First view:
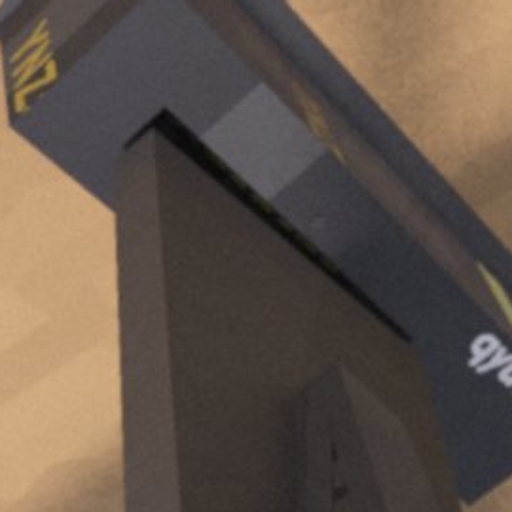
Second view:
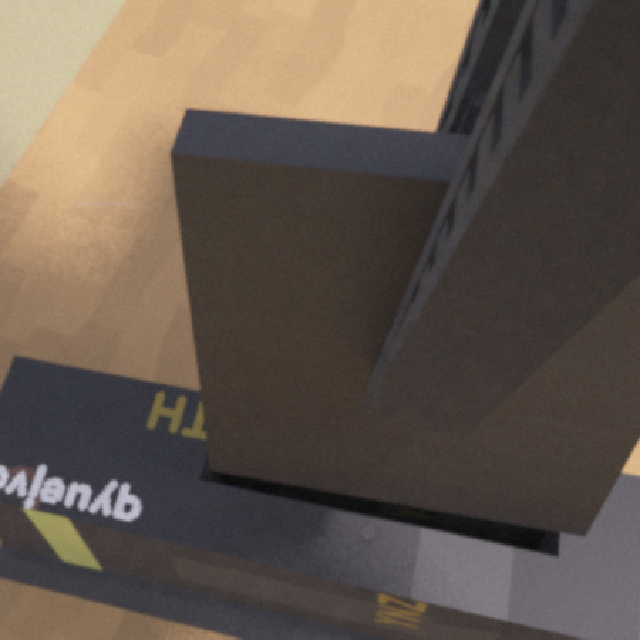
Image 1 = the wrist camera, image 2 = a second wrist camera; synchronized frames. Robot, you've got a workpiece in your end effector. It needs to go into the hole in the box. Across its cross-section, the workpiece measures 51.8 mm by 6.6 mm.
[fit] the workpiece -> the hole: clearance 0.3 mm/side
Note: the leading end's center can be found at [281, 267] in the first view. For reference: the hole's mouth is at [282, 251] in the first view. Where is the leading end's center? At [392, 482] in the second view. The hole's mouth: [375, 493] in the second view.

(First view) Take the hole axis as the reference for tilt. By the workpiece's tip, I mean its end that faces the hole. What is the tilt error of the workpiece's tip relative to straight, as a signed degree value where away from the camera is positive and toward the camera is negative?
-3°
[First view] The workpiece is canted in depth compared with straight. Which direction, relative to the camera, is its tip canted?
Toward the camera
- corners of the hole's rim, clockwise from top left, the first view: [122, 144], [165, 105], [413, 339], [376, 368]
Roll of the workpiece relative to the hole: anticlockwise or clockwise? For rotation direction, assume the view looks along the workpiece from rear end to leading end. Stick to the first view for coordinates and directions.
anticlockwise
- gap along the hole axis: 6.1 mm
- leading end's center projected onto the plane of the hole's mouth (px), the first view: [271, 241]
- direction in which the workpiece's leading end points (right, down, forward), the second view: [0.08, 0.63, 0.77]
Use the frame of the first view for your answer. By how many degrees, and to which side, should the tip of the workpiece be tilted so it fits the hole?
7° to the left
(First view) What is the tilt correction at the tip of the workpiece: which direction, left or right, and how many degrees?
Left, 7°
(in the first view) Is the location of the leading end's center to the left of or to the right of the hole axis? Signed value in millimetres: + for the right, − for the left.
-0.9
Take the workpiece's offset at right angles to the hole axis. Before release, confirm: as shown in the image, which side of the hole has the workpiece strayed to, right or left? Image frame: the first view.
Left
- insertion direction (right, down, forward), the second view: [0.12, 0.53, 0.84]
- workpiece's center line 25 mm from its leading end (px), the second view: [410, 383]
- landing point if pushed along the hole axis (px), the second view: [390, 497]
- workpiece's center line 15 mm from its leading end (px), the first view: [294, 345]
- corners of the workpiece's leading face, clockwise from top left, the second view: [220, 432], [584, 493], [585, 537], [210, 471]
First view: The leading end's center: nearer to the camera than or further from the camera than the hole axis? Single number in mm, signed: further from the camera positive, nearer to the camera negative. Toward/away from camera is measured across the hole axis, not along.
-2.0
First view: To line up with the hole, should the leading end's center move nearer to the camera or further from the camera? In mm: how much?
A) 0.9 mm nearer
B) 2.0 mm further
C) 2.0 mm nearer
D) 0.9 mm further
B
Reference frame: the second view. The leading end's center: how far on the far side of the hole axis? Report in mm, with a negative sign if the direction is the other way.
-0.1
